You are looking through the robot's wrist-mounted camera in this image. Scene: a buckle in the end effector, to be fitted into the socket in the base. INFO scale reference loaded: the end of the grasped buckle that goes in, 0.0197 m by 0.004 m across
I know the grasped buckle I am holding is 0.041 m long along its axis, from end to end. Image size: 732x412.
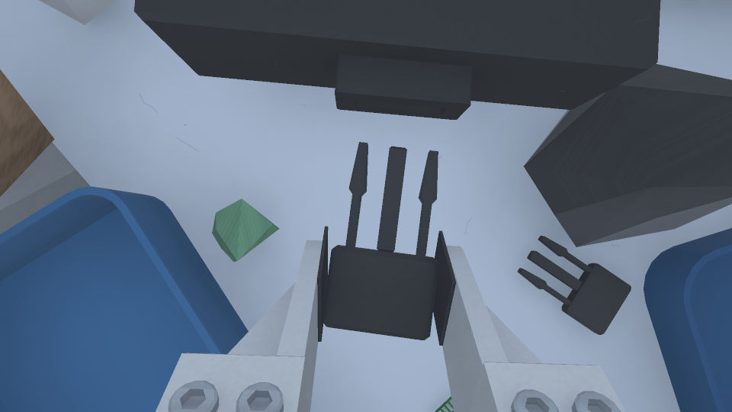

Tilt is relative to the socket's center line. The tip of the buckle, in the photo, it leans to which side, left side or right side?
right
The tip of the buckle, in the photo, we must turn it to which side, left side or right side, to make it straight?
left
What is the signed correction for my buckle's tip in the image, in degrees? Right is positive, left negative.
-2.7°
